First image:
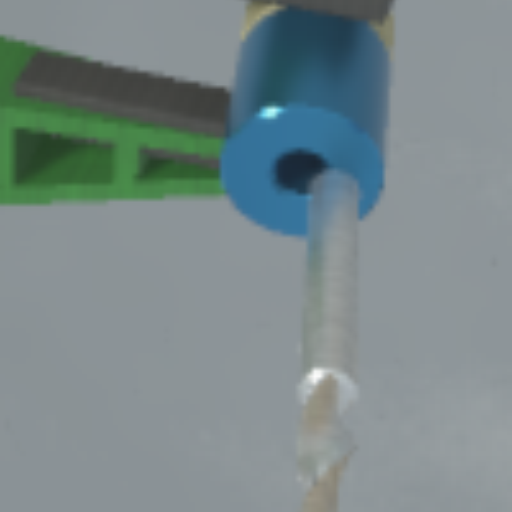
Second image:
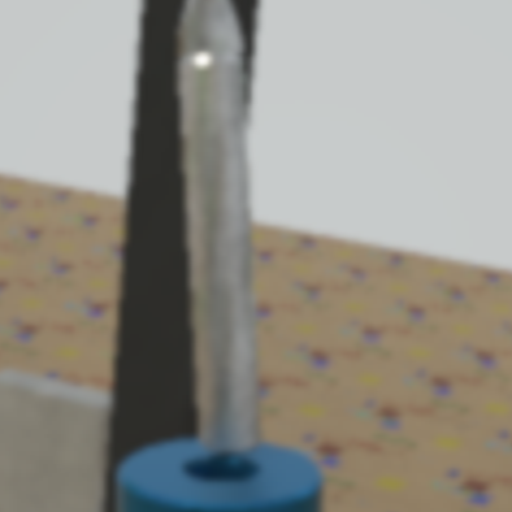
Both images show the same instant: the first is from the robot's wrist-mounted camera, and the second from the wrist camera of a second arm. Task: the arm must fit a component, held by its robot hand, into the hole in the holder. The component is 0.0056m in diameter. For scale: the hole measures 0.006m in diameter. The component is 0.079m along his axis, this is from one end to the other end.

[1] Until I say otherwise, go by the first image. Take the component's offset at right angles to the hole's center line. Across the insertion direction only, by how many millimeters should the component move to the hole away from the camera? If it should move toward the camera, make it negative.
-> -0.8 mm
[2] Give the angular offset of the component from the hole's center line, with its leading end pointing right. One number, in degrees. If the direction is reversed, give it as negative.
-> -2
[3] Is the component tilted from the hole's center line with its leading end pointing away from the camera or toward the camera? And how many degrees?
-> away, 4°
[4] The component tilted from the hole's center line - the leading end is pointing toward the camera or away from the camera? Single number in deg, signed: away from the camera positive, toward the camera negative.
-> 4
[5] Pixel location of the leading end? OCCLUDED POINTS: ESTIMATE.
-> x=334, y=188
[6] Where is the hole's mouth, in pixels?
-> x=301, y=175
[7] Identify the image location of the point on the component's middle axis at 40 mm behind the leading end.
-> x=326, y=427
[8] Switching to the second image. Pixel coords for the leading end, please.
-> x=231, y=448
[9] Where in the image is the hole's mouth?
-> x=221, y=469
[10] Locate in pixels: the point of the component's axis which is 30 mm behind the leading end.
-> x=214, y=117
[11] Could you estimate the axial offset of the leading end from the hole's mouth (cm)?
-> 0.07 cm
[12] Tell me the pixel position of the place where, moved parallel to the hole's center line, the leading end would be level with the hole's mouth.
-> x=231, y=455
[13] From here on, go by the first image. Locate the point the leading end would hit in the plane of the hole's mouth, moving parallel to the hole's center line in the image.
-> x=334, y=184
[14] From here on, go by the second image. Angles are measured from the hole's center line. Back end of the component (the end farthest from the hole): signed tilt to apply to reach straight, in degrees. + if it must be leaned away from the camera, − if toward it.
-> -2°
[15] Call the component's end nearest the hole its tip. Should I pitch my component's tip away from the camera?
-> Yes.
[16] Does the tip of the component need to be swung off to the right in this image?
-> No.
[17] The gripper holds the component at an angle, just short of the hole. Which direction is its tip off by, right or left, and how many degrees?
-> Right, 4 degrees
